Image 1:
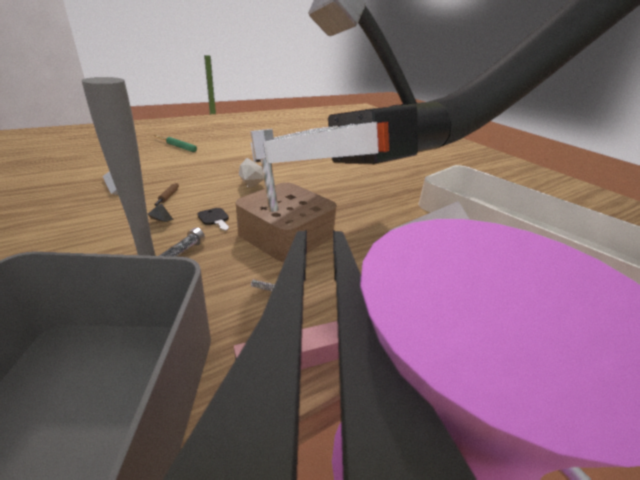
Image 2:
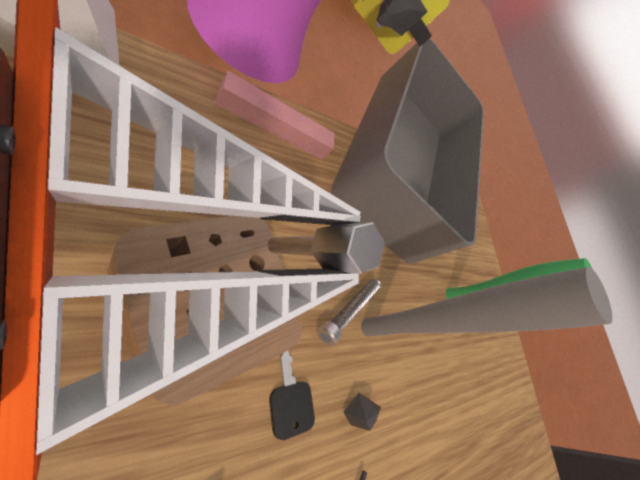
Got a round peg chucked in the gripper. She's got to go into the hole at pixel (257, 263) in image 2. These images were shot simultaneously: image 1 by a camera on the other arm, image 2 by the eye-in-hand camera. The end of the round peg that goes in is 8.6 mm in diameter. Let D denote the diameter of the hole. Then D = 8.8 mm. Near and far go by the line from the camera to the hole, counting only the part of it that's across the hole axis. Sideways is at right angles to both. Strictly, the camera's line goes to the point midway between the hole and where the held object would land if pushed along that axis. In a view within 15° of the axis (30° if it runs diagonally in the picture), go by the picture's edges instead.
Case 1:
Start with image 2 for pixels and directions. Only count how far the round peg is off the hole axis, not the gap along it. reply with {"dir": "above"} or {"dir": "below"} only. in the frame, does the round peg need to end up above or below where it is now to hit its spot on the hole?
{"dir": "below"}
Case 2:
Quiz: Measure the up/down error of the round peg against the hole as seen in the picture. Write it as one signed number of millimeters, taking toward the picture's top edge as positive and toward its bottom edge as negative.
+3.4 mm
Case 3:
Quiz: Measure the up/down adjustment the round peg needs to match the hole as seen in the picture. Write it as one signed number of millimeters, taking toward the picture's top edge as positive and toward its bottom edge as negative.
-3.4 mm
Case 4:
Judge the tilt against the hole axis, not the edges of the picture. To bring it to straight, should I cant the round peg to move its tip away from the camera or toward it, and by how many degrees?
Tip toward the camera, 9°
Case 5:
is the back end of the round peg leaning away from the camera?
no
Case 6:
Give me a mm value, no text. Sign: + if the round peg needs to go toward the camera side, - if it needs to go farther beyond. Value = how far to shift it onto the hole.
9.0
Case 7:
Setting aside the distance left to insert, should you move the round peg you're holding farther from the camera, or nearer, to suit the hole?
Nearer
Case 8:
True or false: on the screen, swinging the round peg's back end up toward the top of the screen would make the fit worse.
False
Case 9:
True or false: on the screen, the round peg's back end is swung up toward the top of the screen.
False
